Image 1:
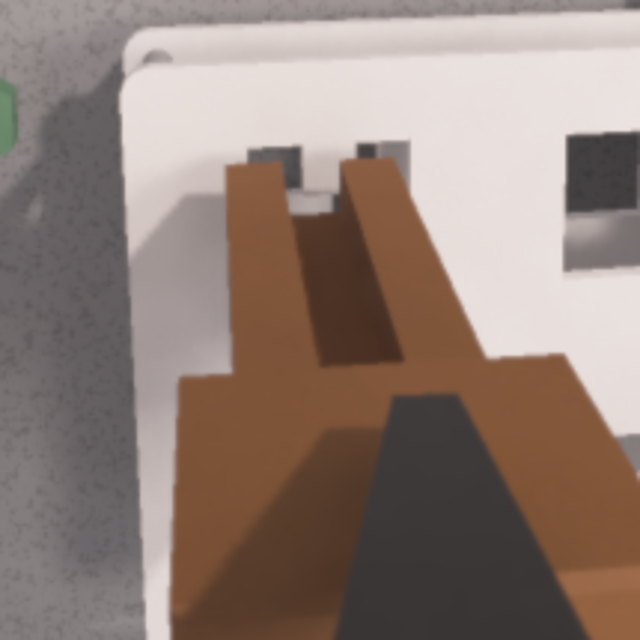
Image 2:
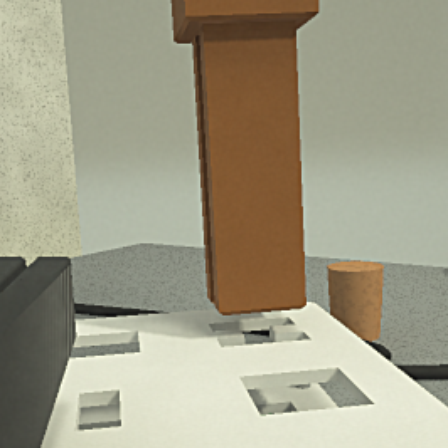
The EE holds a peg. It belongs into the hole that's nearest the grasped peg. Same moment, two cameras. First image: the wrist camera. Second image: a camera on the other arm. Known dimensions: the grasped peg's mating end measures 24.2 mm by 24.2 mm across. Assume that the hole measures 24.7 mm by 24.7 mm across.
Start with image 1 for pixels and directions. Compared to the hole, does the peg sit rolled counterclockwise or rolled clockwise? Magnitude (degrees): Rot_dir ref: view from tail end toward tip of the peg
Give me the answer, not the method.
0.0 degrees
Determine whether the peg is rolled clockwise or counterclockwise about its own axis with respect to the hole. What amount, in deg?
0.0 degrees
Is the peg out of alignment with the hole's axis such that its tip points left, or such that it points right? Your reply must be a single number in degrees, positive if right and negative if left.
+2.4
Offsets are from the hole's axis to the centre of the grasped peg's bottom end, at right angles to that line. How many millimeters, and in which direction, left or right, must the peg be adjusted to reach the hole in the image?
3.6 mm, right
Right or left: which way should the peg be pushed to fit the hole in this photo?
It should be pushed to the right.
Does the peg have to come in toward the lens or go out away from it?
out
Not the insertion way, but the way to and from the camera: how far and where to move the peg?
1.5 mm farther from the camera
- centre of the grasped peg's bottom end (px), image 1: (310, 237)
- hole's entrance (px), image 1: (330, 222)
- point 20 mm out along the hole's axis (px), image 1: (349, 271)
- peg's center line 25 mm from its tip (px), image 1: (325, 306)
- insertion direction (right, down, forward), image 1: [-0.18, -0.23, 0.96]
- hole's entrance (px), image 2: (257, 331)
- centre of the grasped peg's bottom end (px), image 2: (254, 305)
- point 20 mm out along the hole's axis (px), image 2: (254, 262)
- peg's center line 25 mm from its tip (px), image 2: (250, 218)
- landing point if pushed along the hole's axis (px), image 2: (255, 327)
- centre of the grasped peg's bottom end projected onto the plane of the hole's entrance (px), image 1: (305, 222)
